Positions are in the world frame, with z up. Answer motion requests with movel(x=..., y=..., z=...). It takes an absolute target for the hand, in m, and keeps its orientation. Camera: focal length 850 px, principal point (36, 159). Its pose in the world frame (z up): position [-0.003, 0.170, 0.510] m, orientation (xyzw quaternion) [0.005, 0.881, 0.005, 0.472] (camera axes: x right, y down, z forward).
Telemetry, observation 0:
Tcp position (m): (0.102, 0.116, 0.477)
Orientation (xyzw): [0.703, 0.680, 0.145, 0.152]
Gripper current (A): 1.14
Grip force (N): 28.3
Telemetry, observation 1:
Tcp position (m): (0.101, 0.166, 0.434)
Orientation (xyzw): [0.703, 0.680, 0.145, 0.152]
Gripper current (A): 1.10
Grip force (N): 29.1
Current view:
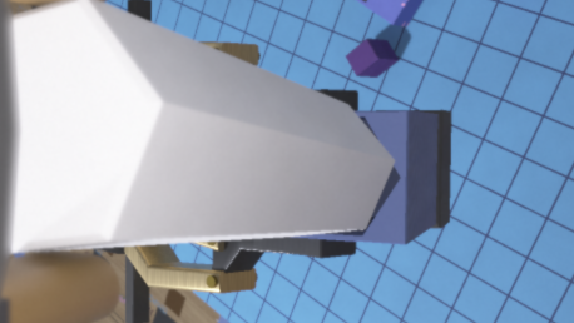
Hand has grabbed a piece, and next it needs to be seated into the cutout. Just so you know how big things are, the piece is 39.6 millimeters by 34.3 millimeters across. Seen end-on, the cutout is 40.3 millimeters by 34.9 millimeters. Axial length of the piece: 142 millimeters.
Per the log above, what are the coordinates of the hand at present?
(0.101, 0.166, 0.434)

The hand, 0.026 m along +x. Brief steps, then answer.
Now at (0.101, 0.166, 0.434)
Move by (0.026, 0.000, 0.000)
x: 0.101 + 0.026 = 0.127
y: 0.166 + 0.000 = 0.166
z: 0.434 + 0.000 = 0.434
Final answer: movel(x=0.127, y=0.166, z=0.434)

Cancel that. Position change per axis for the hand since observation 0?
(-0.001, 0.050, -0.043)
